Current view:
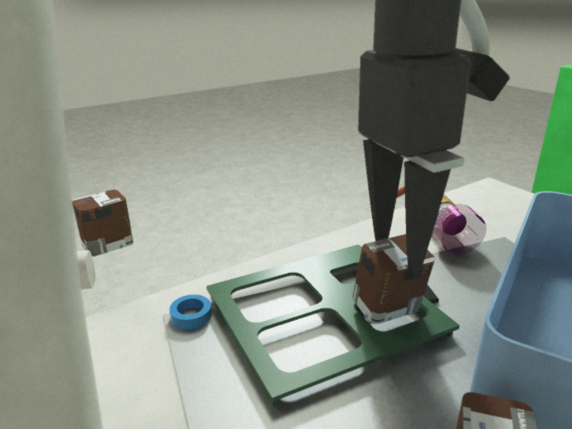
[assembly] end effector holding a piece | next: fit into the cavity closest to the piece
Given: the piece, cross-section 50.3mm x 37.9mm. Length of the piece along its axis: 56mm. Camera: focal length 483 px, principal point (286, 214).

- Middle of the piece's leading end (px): (385, 302)
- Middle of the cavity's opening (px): (391, 308)
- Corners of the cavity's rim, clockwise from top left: (352, 304), (401, 288), (430, 313), (379, 331)
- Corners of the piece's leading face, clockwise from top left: (349, 295), (397, 281), (422, 310), (372, 326)
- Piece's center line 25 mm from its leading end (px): (391, 281)
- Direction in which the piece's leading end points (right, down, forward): [-0.06, 0.82, 0.57]
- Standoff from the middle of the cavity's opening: 6.1 mm
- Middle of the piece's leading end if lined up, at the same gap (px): (391, 303)
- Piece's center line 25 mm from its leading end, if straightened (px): (388, 278)
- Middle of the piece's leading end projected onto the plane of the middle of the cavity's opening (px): (385, 308)
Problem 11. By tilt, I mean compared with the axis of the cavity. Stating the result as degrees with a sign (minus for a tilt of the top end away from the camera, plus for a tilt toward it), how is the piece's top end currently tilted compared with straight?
+6.9°
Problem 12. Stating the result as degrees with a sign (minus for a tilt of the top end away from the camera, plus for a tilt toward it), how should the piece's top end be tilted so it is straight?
-6.9°
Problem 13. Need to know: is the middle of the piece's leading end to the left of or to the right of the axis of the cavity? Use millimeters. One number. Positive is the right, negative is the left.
-5.1
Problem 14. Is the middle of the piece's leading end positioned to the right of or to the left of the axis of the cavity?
Left
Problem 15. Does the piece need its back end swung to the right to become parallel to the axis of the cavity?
No
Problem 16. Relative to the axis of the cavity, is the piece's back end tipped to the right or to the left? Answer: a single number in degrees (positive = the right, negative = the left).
6.2
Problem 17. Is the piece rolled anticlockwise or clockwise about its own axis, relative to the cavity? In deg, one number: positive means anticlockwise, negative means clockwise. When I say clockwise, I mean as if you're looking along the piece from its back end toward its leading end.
-2.1
